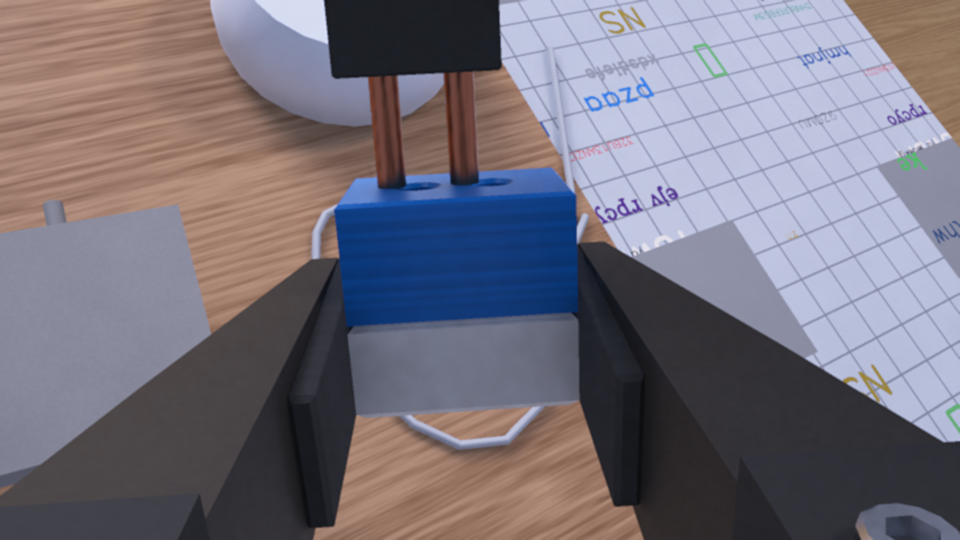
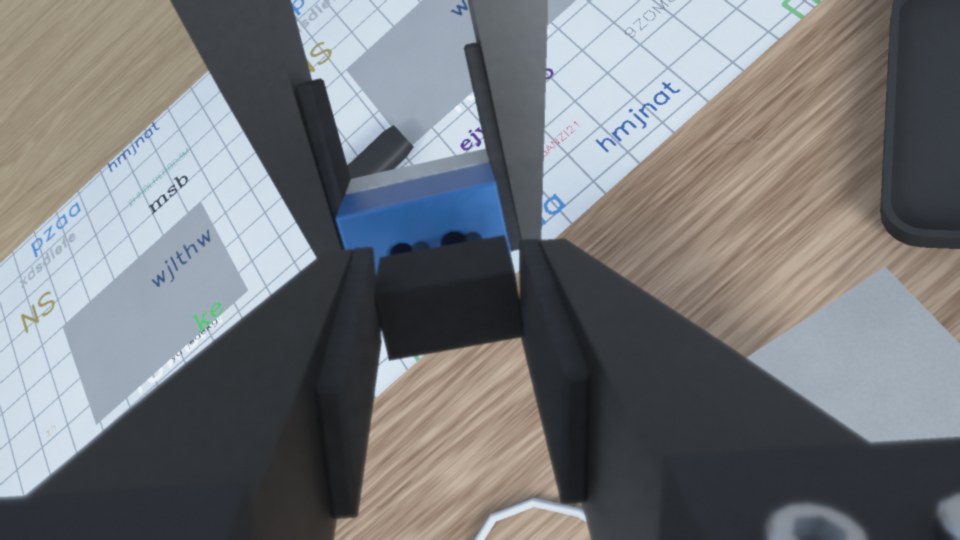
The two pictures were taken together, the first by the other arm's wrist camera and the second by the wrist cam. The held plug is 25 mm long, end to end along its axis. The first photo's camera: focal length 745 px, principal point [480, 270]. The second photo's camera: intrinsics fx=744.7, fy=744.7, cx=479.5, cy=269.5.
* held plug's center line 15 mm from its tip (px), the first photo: [418, 42]
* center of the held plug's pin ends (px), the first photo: [428, 184]
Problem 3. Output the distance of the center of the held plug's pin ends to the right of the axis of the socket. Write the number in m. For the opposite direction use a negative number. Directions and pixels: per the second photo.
0.003
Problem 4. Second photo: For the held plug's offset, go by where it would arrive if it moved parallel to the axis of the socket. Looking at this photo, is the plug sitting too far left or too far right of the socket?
It's sitting too far right.
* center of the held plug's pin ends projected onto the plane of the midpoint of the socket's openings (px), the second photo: [446, 246]
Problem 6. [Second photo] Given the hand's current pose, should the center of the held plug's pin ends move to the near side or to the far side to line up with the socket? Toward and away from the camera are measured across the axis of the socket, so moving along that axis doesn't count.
far side
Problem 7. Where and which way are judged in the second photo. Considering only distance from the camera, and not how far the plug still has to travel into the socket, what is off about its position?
It is too close to the camera
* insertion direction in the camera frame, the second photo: [-0.06, -0.37, 0.93]
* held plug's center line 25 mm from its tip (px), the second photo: [450, 317]
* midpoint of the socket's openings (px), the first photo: [454, 184]
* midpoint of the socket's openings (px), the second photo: [428, 251]
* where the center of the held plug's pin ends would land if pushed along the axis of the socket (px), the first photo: [428, 186]
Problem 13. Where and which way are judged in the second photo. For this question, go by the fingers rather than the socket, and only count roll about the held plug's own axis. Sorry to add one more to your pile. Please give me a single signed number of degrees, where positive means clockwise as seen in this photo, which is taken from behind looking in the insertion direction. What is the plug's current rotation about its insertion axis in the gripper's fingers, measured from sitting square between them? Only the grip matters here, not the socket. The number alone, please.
-7.8
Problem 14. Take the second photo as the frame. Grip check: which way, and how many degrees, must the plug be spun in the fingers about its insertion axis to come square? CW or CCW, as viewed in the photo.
CW 7.8°
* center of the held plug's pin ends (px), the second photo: [446, 246]
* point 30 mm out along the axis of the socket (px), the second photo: [427, 342]
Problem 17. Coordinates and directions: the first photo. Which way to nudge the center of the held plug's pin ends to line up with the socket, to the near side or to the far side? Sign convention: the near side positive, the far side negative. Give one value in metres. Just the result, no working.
0.000
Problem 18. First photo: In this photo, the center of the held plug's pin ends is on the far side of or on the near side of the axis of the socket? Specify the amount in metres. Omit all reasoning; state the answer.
0.000 m
